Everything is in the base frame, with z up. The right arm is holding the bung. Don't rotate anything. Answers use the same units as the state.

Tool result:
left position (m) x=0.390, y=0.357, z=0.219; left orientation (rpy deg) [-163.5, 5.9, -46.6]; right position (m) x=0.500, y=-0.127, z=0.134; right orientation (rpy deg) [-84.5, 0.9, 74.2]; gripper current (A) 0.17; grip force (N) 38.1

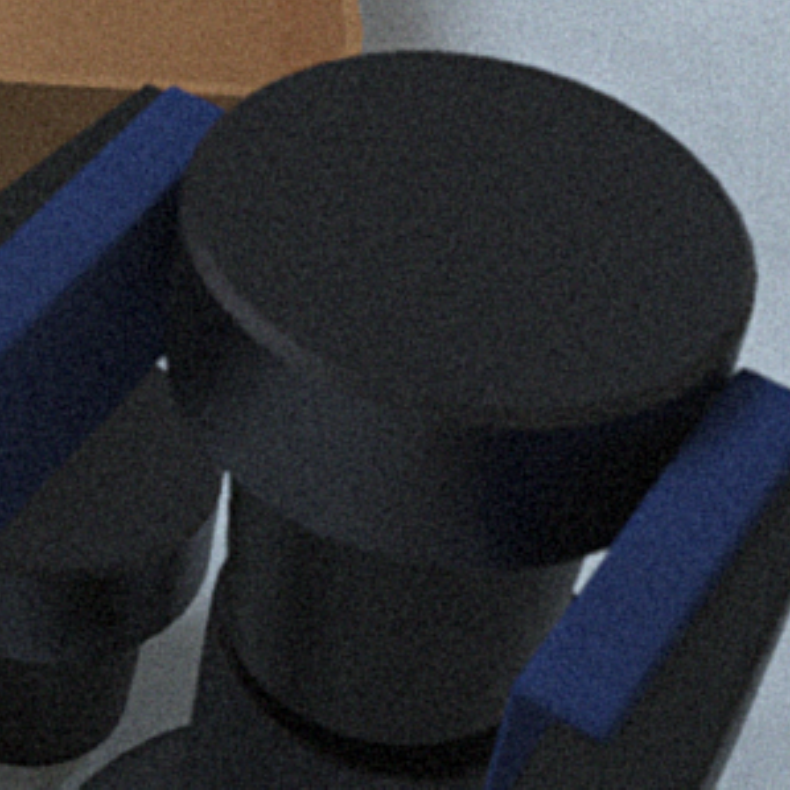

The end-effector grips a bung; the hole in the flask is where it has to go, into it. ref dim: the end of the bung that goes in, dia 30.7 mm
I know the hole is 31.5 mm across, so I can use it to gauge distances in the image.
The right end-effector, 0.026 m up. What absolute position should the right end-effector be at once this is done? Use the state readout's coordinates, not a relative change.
x=0.500, y=-0.127, z=0.160
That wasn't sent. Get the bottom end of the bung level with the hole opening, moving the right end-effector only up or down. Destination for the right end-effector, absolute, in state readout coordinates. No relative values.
x=0.500, y=-0.127, z=0.128
